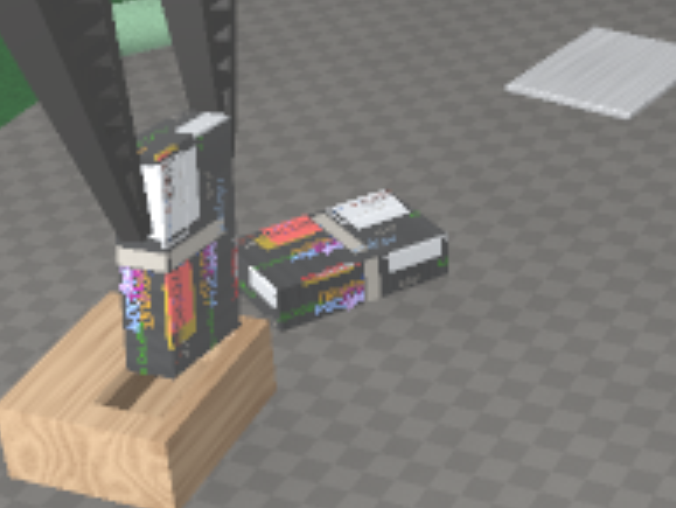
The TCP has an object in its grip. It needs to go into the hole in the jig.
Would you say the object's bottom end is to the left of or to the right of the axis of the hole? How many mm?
Right, 5.1 mm
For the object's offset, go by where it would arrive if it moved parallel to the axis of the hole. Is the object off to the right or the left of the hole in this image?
The right
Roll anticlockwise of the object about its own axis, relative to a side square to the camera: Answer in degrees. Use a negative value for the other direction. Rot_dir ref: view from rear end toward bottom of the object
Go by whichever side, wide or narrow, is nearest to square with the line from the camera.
-31
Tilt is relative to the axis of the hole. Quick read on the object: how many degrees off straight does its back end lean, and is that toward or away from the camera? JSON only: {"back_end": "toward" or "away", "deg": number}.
{"back_end": "away", "deg": 7}
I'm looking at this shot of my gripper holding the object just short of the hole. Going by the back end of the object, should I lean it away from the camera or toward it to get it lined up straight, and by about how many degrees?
Toward the camera, 7°
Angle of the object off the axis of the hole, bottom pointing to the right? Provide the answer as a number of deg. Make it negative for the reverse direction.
-4
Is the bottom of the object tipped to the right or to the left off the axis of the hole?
Left
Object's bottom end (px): (185, 349)
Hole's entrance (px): (166, 366)
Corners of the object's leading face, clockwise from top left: (130, 371), (196, 320), (237, 328), (174, 379)
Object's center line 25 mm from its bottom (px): (178, 250)
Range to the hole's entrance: 39.4 cm
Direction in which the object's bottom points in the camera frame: [0.03, 0.88, 0.47]
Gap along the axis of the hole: 3.3 mm
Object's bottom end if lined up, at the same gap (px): (164, 355)
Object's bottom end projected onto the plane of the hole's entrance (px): (187, 361)
